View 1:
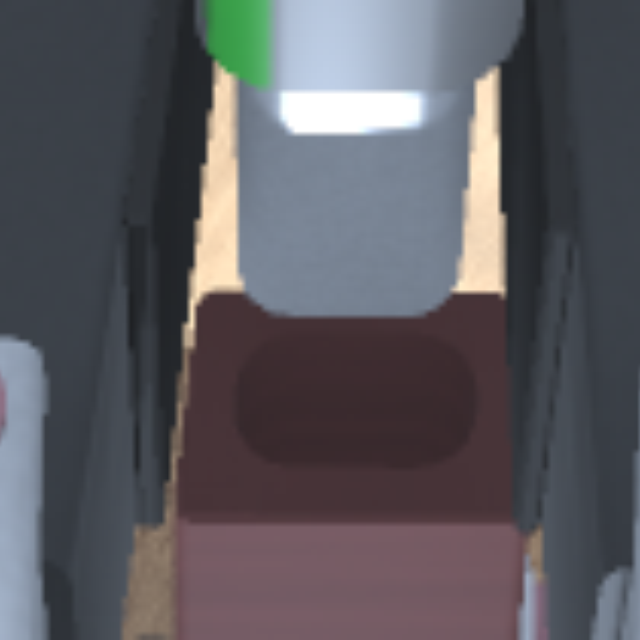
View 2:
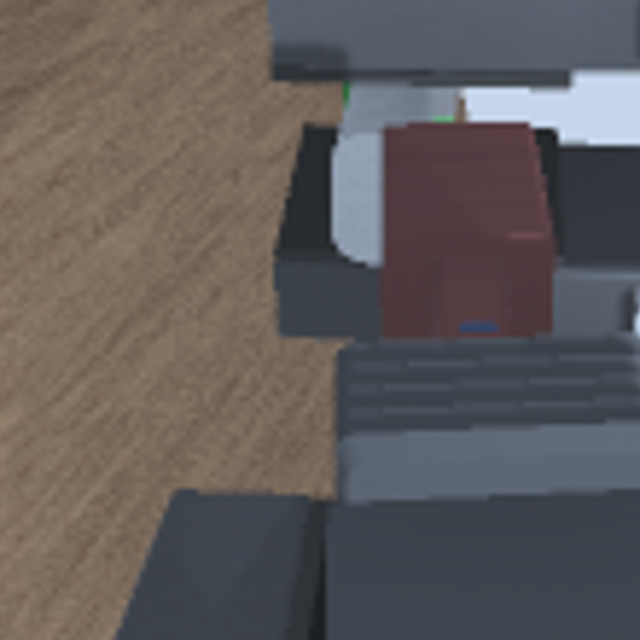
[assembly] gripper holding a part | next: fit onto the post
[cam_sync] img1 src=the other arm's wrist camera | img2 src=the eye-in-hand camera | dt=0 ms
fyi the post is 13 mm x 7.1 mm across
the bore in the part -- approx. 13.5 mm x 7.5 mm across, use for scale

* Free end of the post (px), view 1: (349, 253)
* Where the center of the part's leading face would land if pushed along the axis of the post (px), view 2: (456, 209)
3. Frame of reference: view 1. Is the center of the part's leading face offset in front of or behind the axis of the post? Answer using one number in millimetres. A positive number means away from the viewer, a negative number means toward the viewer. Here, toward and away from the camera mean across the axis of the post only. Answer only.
-7
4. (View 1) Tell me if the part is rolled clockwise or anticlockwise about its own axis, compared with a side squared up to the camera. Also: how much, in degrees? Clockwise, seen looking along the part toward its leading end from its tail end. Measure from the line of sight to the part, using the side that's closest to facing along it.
0°
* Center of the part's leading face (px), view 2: (455, 217)
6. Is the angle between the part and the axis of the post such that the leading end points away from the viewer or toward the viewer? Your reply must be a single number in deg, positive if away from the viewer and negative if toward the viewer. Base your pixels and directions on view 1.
7
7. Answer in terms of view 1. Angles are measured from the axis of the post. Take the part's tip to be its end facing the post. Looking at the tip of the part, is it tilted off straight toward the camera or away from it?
Away
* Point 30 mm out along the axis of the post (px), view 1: (339, 523)
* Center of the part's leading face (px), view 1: (356, 397)
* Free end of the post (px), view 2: (372, 199)
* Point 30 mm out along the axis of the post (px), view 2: (324, 426)
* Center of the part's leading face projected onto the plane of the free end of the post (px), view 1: (356, 385)
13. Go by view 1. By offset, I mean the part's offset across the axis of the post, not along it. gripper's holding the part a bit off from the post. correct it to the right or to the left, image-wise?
to the left
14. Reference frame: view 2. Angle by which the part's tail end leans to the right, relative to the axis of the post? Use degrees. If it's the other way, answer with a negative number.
7
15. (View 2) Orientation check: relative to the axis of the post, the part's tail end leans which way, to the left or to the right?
Right
